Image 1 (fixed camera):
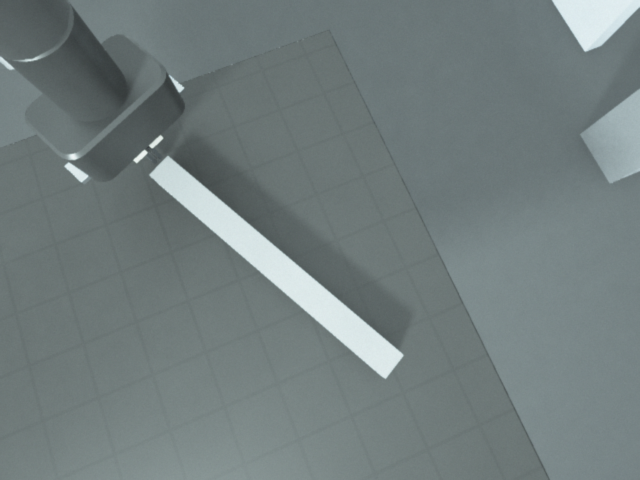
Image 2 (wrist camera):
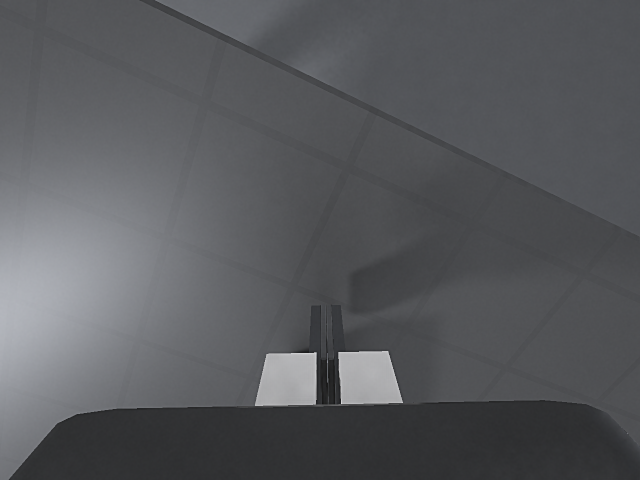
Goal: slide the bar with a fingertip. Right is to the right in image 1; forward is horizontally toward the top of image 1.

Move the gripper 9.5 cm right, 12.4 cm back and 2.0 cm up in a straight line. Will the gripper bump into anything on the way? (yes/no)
yes
